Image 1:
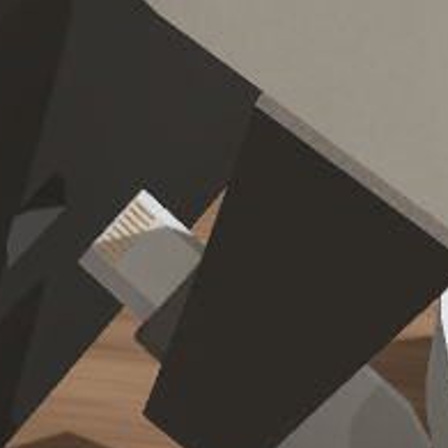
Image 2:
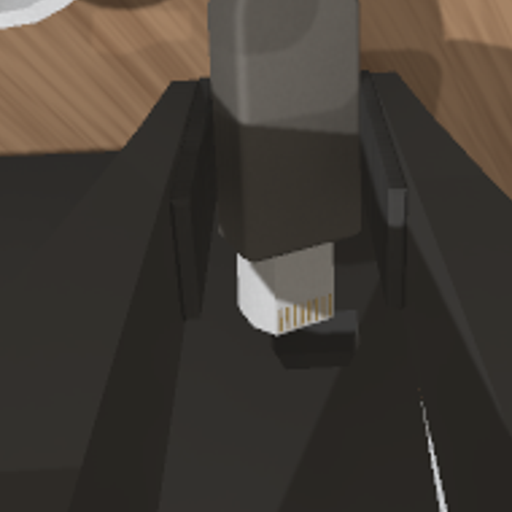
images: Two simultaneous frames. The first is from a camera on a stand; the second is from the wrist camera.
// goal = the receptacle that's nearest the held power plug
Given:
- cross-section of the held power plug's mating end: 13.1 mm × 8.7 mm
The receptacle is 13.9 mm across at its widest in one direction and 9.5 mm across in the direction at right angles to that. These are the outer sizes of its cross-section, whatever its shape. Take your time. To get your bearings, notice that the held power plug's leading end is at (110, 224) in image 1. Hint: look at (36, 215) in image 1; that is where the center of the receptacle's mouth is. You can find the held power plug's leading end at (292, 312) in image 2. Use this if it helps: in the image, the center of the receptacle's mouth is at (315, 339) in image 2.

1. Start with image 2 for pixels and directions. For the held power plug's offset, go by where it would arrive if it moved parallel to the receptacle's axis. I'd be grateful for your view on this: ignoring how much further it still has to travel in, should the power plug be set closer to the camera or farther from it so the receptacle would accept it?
farther
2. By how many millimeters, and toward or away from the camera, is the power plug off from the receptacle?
1.6 mm toward the camera.
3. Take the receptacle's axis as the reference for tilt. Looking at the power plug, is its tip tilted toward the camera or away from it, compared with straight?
toward
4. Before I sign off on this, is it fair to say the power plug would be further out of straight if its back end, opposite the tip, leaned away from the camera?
Yes
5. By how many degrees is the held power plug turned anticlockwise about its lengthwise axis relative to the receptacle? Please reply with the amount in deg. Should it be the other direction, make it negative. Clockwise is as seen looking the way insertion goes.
25
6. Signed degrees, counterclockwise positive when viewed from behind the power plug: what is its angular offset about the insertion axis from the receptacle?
+25
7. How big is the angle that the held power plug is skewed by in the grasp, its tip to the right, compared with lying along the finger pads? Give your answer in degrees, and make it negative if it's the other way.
-1
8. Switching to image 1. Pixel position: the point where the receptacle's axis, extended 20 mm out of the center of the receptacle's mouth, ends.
(156, 278)
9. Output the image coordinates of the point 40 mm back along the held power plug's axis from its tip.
(329, 425)
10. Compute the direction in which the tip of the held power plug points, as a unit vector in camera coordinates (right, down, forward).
[-0.74, -0.66, 0.13]
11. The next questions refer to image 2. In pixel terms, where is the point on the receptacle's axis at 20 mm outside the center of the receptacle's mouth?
(314, 261)
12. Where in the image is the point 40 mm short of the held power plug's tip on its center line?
(284, 44)
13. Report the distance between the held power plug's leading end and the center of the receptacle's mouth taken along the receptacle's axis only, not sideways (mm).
10.2 mm
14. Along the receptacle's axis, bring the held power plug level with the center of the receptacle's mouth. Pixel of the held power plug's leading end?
(293, 349)
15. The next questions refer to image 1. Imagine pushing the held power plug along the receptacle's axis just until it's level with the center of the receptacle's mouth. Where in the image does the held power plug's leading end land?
(50, 192)
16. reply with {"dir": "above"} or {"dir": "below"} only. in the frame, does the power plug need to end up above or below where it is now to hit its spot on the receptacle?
{"dir": "below"}
